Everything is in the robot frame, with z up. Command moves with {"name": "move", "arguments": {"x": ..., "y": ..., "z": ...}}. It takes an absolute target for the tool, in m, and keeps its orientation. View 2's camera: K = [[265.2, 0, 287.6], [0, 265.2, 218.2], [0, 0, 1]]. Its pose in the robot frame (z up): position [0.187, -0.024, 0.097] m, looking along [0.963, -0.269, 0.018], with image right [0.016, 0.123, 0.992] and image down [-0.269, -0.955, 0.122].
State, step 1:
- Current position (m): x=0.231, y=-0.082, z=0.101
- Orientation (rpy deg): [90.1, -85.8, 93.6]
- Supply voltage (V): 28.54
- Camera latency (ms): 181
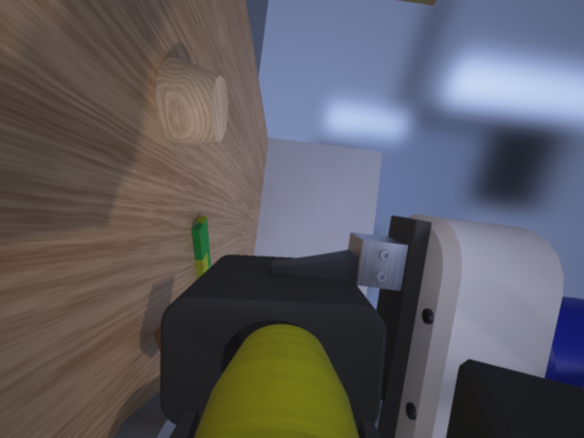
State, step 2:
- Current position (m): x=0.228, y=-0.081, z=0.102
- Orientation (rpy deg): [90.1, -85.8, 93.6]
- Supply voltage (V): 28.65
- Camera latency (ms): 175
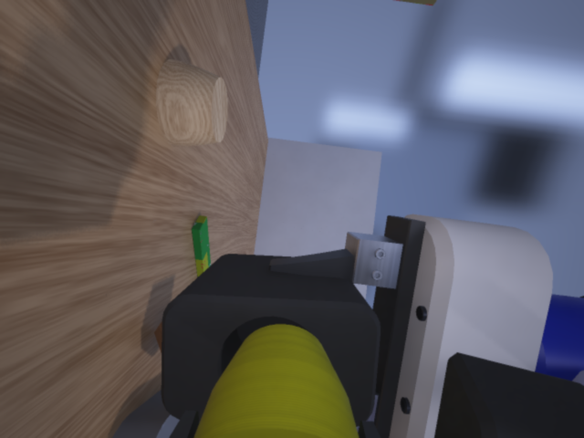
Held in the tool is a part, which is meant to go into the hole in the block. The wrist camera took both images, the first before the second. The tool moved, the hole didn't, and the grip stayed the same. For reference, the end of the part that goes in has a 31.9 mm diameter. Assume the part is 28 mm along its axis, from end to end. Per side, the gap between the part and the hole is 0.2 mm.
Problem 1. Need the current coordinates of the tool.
x=0.228, y=-0.081, z=0.102
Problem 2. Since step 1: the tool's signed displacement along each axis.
x=-0.003, y=0.001, z=0.001
